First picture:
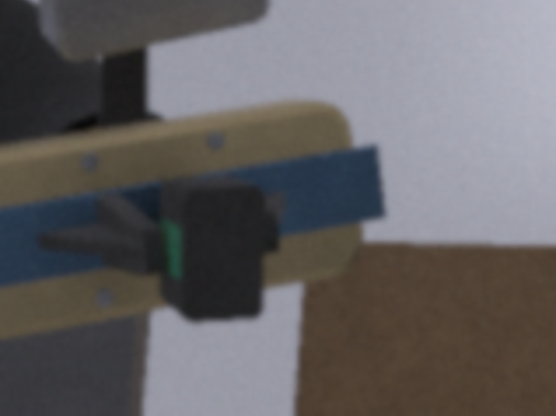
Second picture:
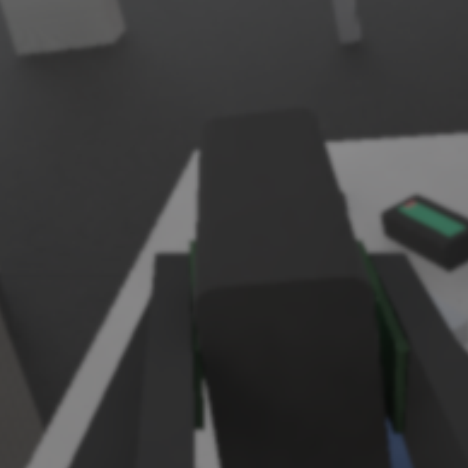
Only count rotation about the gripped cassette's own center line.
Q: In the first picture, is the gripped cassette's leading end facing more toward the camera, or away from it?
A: Toward

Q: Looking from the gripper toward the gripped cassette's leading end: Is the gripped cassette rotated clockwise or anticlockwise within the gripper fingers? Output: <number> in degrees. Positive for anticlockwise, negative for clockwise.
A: 7

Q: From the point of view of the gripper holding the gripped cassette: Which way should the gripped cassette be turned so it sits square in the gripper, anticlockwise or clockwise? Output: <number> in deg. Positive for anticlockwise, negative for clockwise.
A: -7

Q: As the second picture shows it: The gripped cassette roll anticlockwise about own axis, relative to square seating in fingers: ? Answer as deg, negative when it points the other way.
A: 7

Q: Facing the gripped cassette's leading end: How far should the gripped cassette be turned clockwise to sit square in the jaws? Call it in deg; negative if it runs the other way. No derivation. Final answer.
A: -7
